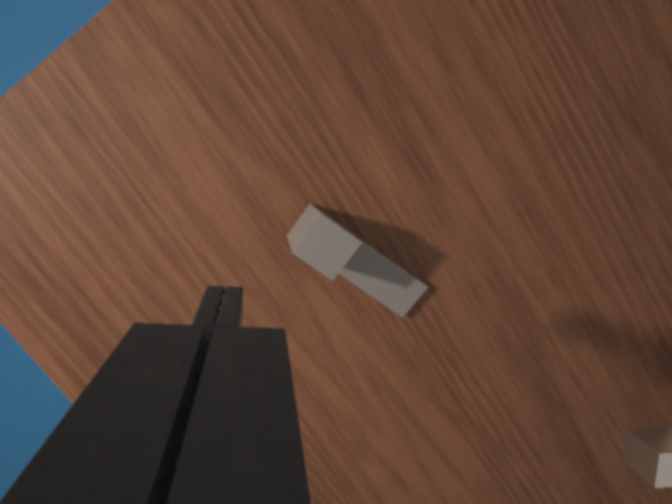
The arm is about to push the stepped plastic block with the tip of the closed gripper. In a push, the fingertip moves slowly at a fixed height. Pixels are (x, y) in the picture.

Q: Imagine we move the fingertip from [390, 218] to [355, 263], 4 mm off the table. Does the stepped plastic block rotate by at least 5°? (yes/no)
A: yes
